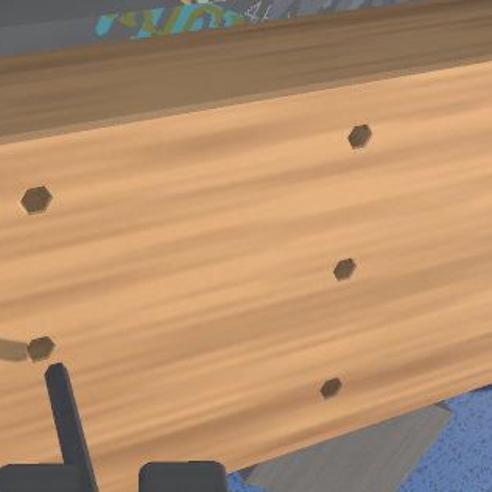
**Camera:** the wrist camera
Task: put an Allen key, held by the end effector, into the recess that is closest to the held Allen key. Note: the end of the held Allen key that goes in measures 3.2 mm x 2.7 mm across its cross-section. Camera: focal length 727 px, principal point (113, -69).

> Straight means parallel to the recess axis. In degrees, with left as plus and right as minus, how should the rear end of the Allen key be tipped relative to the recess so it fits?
-2.5°
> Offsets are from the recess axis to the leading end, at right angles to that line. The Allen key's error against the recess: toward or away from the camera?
Away
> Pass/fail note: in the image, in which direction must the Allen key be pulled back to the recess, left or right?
Left
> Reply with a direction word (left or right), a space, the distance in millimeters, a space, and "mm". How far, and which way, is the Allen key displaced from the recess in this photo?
right 1 mm
